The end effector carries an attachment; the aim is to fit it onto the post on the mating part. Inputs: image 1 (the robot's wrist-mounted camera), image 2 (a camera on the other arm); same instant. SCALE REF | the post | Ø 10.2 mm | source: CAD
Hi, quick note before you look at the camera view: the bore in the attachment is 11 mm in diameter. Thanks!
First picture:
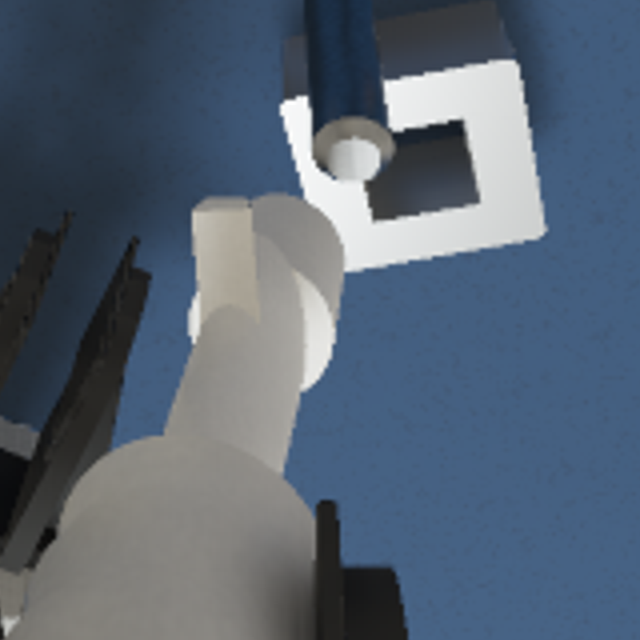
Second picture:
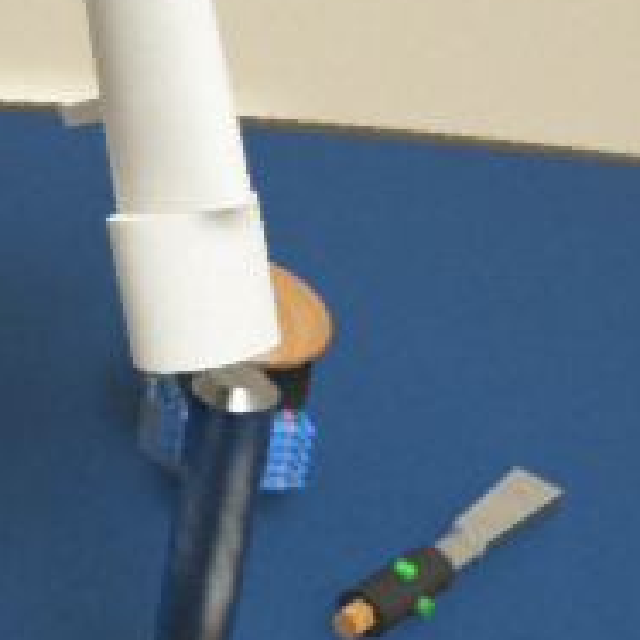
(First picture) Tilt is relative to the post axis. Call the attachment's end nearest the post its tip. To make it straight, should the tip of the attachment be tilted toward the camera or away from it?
The tip should be tilted 19.6° toward the camera.

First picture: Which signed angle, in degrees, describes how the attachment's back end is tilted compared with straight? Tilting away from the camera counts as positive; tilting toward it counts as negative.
-19.6°

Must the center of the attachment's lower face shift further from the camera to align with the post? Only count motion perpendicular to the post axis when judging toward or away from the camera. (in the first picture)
No

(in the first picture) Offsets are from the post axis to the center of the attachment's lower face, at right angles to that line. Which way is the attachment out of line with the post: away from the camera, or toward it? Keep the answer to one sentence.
It is out of line away from the camera.

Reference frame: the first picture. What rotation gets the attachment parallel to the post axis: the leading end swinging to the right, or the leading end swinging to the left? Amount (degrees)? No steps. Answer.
Left, 7.7°
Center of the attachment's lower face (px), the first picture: [282, 255]
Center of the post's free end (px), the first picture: [353, 160]
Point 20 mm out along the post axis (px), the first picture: [367, 299]
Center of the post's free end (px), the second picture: [237, 375]
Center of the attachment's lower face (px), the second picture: [207, 352]
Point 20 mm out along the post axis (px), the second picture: [263, 209]
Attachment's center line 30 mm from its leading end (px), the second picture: [154, 58]
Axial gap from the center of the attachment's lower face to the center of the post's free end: 7.6 mm
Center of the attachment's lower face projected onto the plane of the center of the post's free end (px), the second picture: [197, 416]
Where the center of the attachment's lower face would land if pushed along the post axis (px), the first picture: [281, 206]
